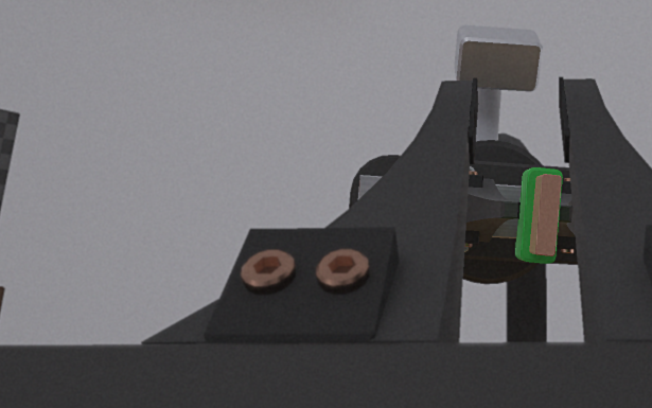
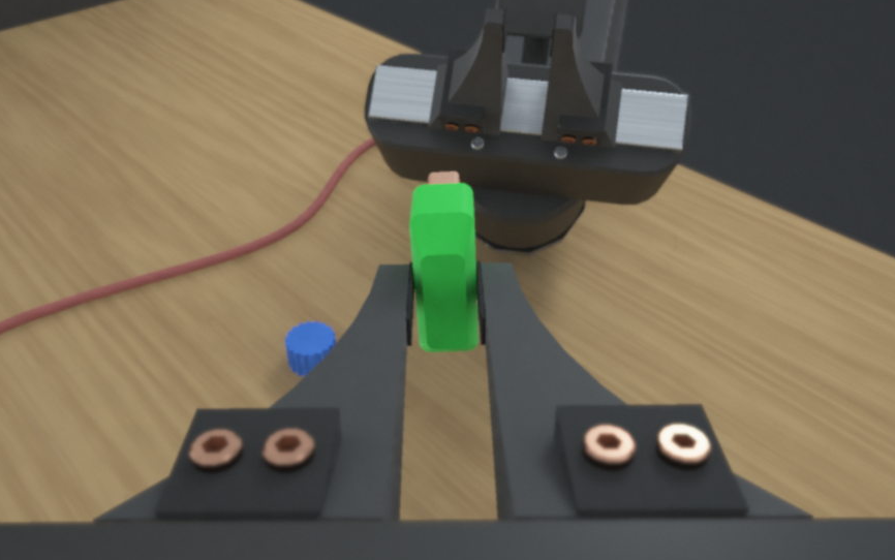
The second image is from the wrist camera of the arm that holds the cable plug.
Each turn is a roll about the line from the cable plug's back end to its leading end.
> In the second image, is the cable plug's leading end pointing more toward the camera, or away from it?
Away

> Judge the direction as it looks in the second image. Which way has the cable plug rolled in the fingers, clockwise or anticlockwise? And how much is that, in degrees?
Anticlockwise, 2.2°
